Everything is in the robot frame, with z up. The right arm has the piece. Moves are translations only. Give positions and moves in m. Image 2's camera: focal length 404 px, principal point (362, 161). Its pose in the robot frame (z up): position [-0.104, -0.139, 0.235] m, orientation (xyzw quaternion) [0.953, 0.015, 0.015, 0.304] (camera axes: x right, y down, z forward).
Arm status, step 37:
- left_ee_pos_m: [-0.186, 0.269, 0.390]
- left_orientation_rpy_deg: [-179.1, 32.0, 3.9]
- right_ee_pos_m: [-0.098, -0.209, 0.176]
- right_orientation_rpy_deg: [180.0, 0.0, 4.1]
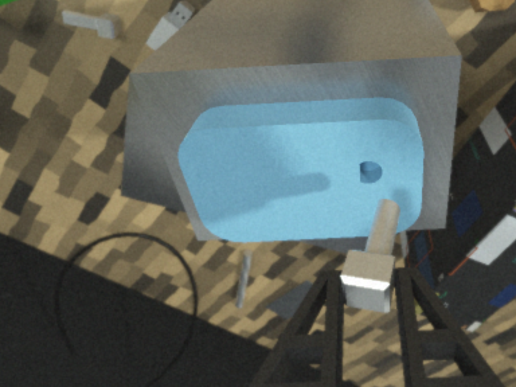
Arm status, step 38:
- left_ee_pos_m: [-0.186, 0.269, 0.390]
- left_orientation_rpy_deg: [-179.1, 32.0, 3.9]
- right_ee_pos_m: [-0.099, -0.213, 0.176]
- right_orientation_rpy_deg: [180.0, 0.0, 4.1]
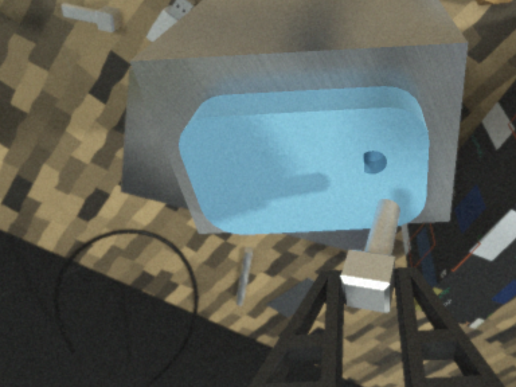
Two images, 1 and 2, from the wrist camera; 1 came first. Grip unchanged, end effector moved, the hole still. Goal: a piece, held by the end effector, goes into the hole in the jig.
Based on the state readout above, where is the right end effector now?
[-0.099, -0.213, 0.176]
